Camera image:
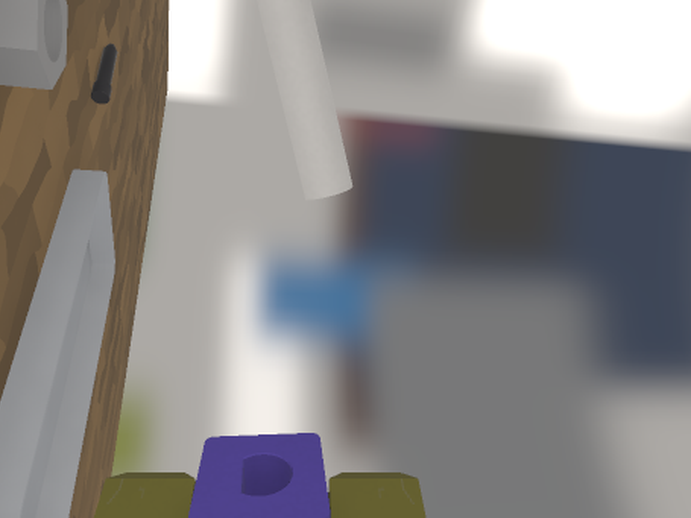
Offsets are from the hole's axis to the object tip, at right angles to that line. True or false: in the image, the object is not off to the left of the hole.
True
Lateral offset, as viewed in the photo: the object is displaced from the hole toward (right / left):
Right
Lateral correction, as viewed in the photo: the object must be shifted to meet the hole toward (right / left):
Left
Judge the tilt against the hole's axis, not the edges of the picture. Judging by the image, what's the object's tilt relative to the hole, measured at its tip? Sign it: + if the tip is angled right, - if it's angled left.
13°
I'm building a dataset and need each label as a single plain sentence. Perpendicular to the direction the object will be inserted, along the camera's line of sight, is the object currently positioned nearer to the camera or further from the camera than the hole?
It is positioned further from the camera.
